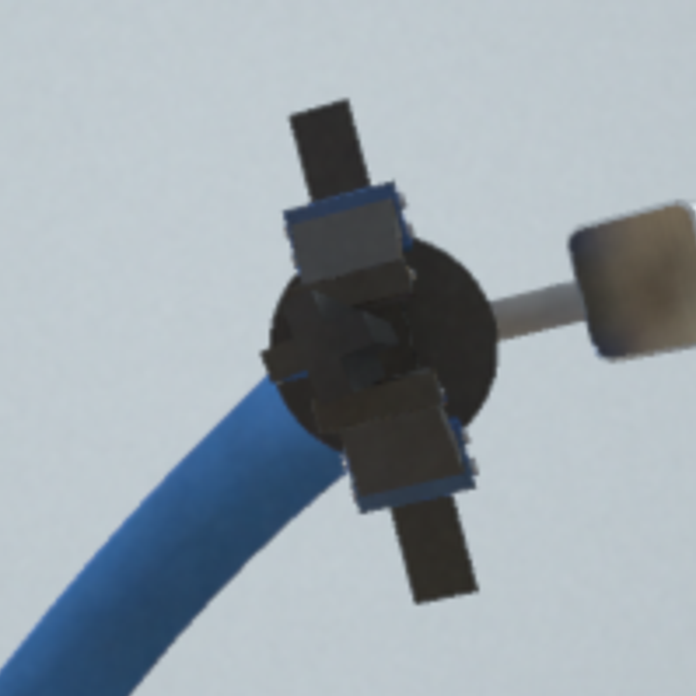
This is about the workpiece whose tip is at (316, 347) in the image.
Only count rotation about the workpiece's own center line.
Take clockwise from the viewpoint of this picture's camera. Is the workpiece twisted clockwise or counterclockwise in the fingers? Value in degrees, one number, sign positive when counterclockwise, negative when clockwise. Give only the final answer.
+8
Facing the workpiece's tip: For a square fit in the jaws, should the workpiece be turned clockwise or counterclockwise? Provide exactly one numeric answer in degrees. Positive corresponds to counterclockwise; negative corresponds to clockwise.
-8
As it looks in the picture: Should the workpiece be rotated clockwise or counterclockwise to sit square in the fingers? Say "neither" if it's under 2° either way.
clockwise
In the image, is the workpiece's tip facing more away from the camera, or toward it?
toward
